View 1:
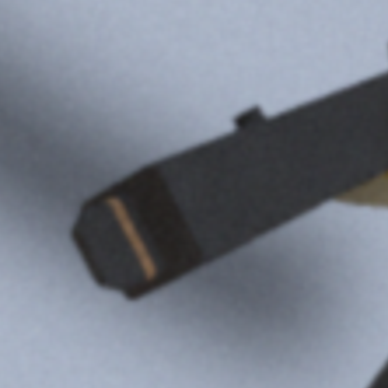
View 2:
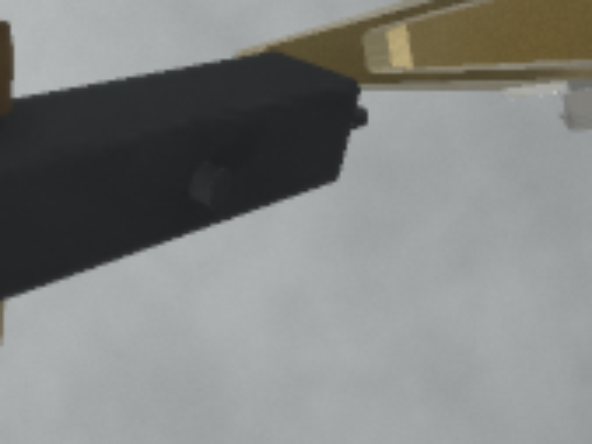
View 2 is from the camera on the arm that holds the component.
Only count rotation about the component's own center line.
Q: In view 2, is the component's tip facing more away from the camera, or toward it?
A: away
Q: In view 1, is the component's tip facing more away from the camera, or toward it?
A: toward
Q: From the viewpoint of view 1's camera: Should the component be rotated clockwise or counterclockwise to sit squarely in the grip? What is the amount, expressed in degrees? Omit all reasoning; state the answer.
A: clockwise, 10°
